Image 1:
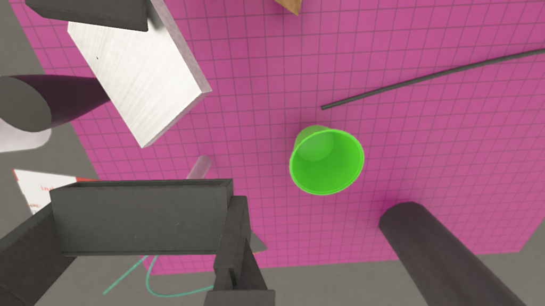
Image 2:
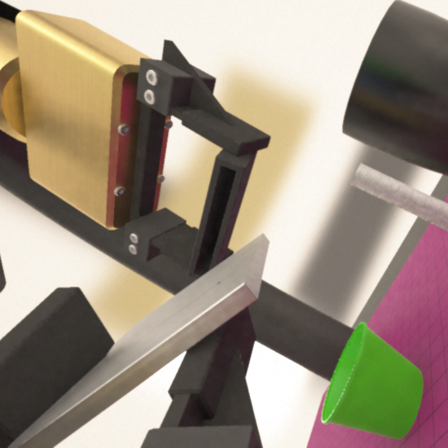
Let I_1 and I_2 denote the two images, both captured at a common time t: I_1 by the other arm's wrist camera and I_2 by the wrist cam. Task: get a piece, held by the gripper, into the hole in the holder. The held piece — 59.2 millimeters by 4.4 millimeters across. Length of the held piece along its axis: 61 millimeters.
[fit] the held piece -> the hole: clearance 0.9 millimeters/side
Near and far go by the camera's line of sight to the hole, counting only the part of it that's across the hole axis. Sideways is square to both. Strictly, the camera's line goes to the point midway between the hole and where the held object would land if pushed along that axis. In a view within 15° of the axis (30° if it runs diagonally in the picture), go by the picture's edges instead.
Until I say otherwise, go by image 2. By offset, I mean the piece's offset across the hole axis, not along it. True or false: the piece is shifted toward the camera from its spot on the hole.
False
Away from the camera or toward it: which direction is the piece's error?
Away from the camera.
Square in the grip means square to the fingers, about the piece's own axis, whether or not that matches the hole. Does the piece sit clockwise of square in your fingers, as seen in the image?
No
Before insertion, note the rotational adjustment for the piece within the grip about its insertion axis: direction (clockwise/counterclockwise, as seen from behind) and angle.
Clockwise, 33°
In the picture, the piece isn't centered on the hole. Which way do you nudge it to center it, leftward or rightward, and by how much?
Leftward, 7.3 mm
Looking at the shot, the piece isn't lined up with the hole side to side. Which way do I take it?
Left
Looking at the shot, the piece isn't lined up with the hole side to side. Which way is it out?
Right
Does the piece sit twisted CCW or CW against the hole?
It sits twisted 34° CW.
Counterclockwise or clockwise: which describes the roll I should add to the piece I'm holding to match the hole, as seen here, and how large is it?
Counterclockwise, 34°.
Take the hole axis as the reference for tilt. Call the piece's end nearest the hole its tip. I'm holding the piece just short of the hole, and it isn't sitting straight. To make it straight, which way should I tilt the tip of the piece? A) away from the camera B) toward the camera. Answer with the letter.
B
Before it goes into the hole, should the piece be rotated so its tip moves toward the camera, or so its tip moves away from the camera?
It should be rotated so its tip moves toward the camera.
